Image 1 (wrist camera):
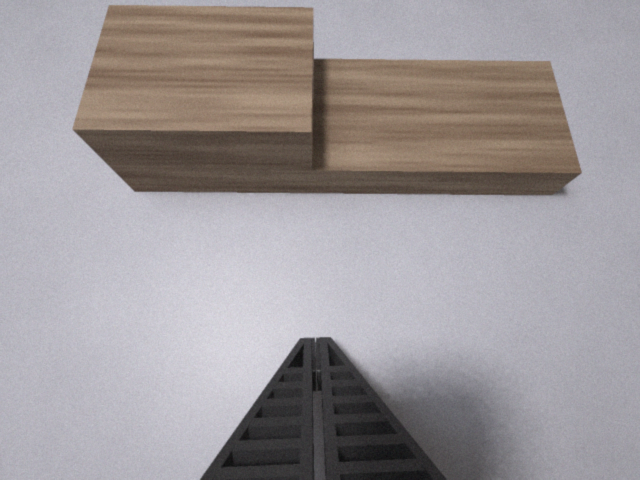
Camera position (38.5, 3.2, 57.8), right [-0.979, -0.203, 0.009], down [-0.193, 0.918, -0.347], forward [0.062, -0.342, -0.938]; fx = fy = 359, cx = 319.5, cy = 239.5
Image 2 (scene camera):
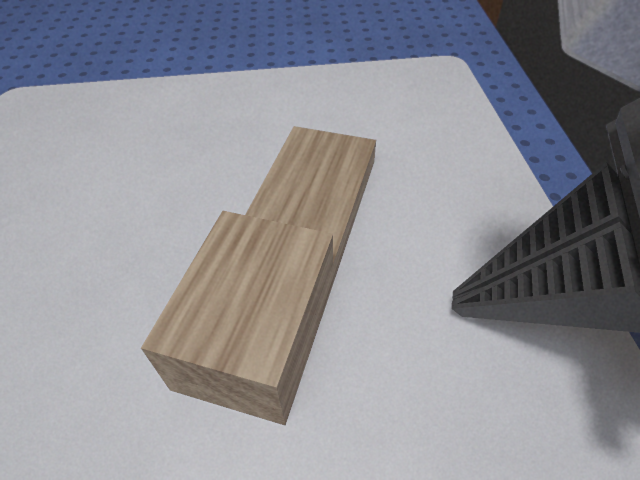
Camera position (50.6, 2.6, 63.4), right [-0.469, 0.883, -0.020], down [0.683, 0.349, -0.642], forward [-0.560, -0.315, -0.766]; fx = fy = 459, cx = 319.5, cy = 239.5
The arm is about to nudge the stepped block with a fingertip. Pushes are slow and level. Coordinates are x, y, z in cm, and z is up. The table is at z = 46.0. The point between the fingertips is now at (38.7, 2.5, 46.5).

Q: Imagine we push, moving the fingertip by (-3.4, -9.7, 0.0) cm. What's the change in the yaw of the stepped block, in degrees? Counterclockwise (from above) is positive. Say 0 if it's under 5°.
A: 23
